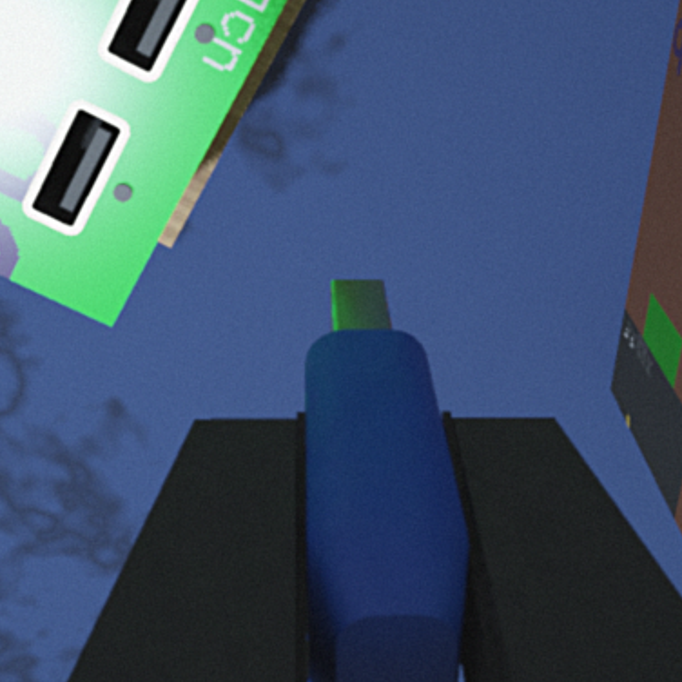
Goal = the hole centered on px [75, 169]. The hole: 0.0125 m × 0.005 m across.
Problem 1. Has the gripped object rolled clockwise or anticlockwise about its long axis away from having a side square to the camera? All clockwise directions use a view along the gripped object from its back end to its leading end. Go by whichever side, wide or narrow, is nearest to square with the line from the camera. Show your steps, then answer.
Across its leading end, its midline runs from (329, 341) to (382, 341)
Square to the camera, that would run from (329, 344) to (382, 338)
So it's rolled about 6° clockwise
Final answer: Clockwise
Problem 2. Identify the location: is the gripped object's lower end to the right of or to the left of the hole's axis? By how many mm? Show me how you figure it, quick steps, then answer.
Leading end at (356, 341), hole at (75, 169)
Gap along the axis ≈ 23.0 mm
Pushed straight in, it lands at (345, 236)
Its miss has a component of 278.2 px to the right
Scale that way ≈ 9.75 px/mm
Offset = 278.2 / 9.75 = 28.5 mm
Final answer: Right, 28.5 mm
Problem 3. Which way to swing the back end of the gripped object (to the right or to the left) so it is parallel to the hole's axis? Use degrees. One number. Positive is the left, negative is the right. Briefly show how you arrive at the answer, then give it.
Leading end at (356, 341)
30 mm back along its center line: (382, 580)
If it were straight, that would be at (378, 578)
The difference has a component of 4.0 px to the right
At about 16.23 px/mm, that's 4.0 / 16.23 = 0.2 mm
Its back end leans asin(0.2 / 30) = 0° that way
Final answer: 0
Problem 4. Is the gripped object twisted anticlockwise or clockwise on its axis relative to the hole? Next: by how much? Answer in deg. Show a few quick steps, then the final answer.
Across its leading end, its midline runs from (329, 341) to (382, 341)
Matched to the hole, that would run from (333, 330) to (378, 352)
So it's rolled about 29° anticlockwise
Final answer: Anticlockwise, 29 degrees
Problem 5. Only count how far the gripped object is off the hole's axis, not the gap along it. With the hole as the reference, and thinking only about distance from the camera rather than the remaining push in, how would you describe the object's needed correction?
Closer to the camera
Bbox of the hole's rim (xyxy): [28, 105, 123, 229]
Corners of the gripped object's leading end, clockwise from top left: (330, 278), (384, 278), (380, 401), (329, 402)
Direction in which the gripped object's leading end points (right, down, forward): [-0.02, -0.40, 0.92]
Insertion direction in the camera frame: [-0.01, -0.39, 0.92]
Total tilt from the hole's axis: 1 degree
